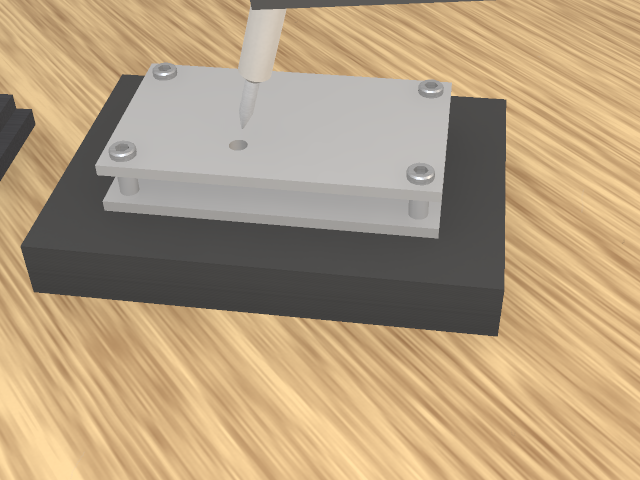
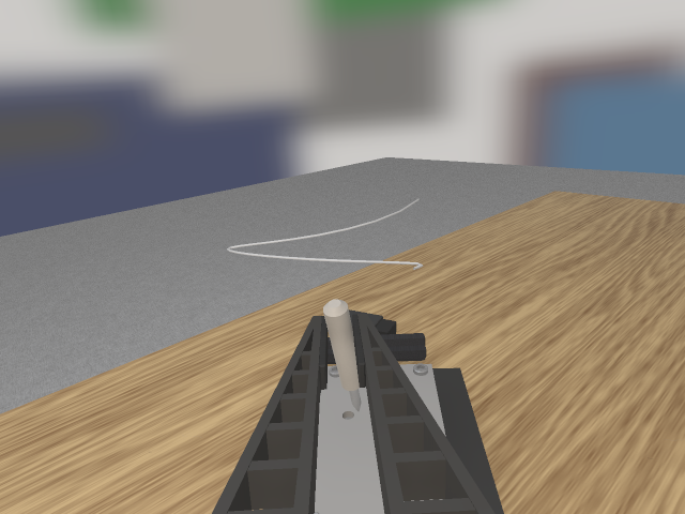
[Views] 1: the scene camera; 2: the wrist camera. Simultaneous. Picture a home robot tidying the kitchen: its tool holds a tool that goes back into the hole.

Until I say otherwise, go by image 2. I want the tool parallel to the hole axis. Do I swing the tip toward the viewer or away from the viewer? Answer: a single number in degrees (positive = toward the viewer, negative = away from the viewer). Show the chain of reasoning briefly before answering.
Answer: If it were straight, the tool would be seen about 49° from end-on
It's seen about 35° from end-on
Its top leans 49 - 35 = 14° toward the viewer, so its tip points away from the viewer
So: 14
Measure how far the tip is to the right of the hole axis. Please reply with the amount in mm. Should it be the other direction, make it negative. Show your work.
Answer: Tip at [358, 411], hole at [348, 415]
Gap along the axis ≈ 2.2 mm
Pushed straight in, it lands at [358, 415]
Its miss has a component of 10.6 px to the right
Scale that way ≈ 2.48 px/mm
Offset = 10.6 / 2.48 = 4.3 mm
So: 4.3
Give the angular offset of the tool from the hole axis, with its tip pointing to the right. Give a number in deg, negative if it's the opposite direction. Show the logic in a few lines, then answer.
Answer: Tip at [358, 411]
50 mm back along its center line: [338, 320]
If it were straight, that would be at [348, 298]
The difference has a component of 12.4 px to the left
At about 2.9 px/mm, that's 12.4 / 2.9 = 4.3 mm
Its top leans asin(4.3 / 50) = 5° that way, so its tip points to the right
So: 5
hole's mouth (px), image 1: [238, 145]
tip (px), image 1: [242, 128]
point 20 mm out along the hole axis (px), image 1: [232, 76]
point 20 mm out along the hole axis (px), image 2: [344, 373]
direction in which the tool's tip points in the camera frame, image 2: [0.16, 0.81, 0.56]
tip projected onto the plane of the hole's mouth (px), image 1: [243, 135]
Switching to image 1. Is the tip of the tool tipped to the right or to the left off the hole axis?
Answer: left
